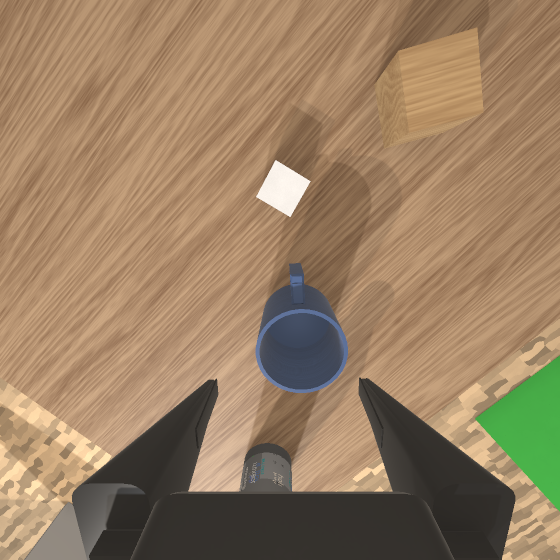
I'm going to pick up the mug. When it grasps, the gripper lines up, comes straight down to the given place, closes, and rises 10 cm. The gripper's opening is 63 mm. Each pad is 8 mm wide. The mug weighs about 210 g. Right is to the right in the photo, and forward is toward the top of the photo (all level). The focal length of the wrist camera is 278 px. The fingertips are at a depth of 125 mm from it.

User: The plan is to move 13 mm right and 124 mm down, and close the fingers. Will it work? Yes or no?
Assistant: No

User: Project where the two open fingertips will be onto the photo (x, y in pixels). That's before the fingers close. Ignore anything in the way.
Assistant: [265, 300] and [336, 299]

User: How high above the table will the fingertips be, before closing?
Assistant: 72 mm
